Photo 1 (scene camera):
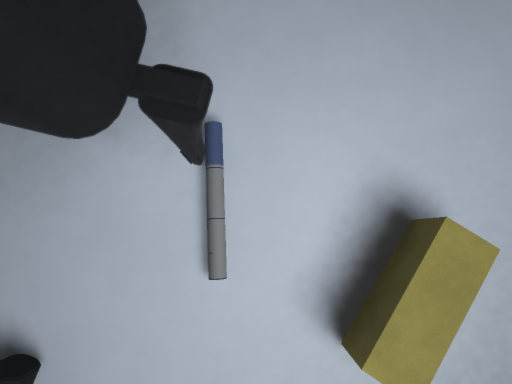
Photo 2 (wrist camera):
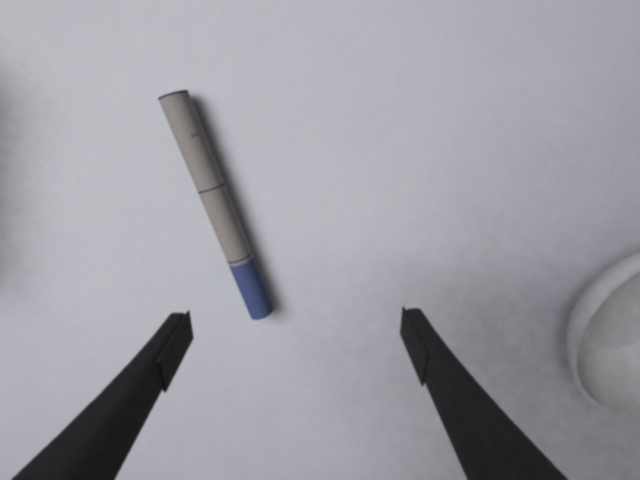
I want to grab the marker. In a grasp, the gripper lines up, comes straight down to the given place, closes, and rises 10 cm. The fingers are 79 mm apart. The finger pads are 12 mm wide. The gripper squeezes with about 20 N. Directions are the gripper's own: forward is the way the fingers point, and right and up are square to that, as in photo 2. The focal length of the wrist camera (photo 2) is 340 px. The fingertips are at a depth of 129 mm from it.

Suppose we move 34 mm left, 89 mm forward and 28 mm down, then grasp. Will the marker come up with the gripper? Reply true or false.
true
